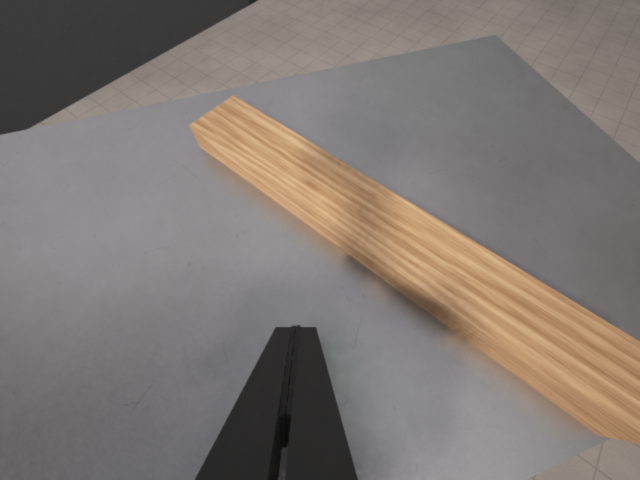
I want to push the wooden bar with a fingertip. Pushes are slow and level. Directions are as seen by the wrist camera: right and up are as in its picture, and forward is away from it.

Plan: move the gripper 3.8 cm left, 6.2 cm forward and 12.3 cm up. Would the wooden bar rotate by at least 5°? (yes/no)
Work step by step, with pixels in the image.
The push goes from (296, 338) to (248, 120).
In the image, it goes mostly up.
The center of mass is at (373, 225).
The push's line passes left of the center of mass.
Pushing up, left of the center of mass, turns it clockwise.
Answer: yes
